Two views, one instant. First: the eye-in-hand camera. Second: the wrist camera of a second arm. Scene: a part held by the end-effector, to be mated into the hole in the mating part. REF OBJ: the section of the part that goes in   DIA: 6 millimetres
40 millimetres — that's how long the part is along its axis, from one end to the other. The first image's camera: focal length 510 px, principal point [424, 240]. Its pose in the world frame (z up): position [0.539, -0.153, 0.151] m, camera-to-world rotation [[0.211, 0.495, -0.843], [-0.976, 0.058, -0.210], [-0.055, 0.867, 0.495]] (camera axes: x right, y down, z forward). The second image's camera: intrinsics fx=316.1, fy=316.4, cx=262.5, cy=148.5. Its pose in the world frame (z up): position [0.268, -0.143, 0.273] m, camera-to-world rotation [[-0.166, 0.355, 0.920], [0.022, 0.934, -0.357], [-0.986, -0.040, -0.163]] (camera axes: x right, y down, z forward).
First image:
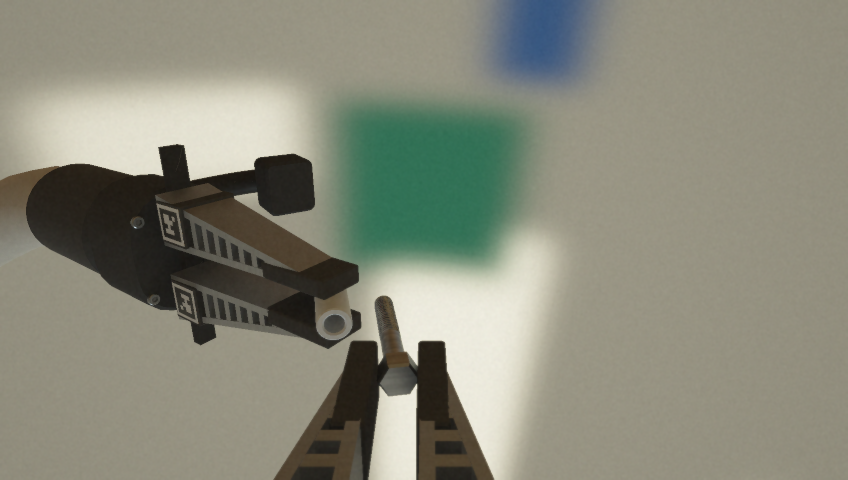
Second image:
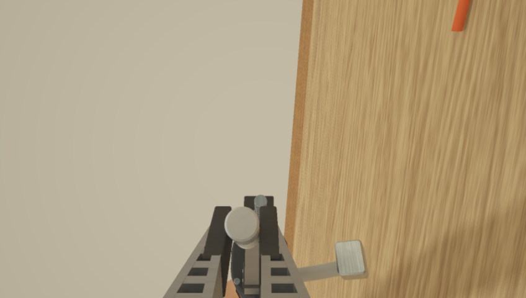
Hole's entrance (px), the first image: [334, 324]
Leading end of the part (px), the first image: [383, 303]
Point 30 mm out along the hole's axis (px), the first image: [340, 381]
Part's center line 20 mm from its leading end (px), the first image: [390, 337]
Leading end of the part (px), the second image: [260, 200]
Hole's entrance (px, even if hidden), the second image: [247, 235]
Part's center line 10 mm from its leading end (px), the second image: [260, 205]
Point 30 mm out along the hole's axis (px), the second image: [249, 241]
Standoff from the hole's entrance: 0 mm
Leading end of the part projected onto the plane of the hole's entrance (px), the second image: [260, 200]
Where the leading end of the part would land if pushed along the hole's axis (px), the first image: [383, 302]
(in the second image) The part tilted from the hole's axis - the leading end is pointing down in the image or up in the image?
Up
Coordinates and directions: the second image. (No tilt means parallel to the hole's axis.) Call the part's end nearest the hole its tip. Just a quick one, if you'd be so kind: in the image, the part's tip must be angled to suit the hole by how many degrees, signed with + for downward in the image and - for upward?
+2.8°
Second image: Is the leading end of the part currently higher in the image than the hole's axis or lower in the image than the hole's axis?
Higher
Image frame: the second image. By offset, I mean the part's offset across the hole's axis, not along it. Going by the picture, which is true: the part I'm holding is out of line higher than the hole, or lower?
higher
